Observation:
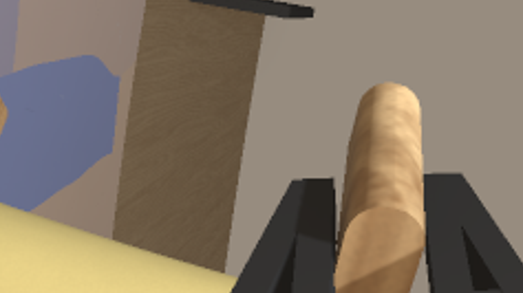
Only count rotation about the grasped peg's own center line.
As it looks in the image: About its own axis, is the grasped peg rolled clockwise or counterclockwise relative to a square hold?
Clockwise
